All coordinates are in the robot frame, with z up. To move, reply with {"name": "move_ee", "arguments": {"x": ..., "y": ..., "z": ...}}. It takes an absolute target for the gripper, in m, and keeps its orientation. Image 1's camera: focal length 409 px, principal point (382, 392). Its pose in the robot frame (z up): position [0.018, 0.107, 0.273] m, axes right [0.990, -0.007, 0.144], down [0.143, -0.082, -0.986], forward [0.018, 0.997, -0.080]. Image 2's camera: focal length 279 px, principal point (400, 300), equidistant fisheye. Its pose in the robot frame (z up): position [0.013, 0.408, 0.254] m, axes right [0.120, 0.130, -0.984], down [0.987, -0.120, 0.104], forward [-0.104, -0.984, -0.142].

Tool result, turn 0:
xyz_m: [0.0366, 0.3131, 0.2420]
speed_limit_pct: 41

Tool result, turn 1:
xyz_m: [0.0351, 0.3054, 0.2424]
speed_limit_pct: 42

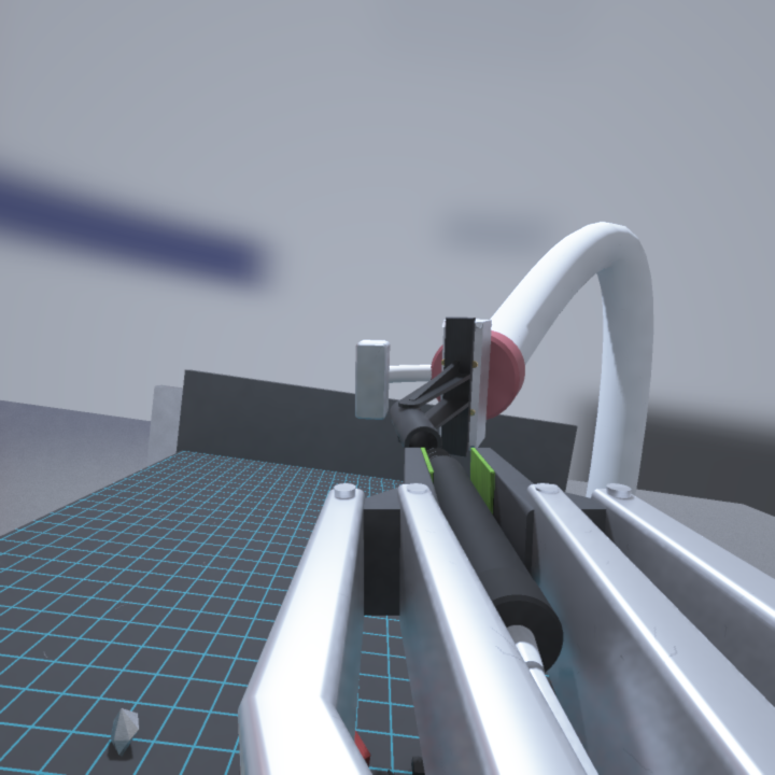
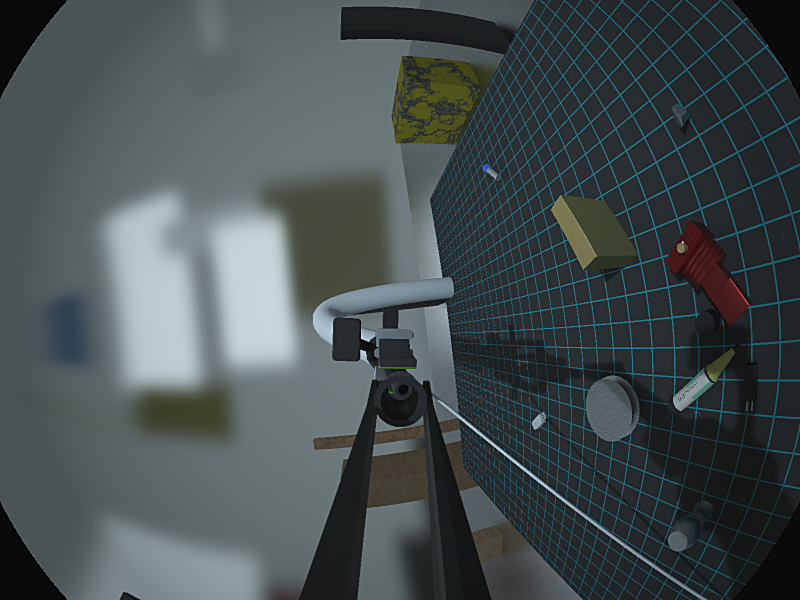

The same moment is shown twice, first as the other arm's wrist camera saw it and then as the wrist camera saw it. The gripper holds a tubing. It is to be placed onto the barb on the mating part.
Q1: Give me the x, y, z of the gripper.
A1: [0.0351, 0.3054, 0.2424]
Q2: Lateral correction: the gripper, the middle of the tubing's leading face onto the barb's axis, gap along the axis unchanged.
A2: {"name": "move_ee", "arguments": {"x": 0.0390, "y": 0.3055, "z": 0.2402}}
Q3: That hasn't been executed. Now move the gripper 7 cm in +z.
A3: {"name": "move_ee", "arguments": {"x": 0.0351, "y": 0.3054, "z": 0.3124}}
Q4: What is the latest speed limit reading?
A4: 42%
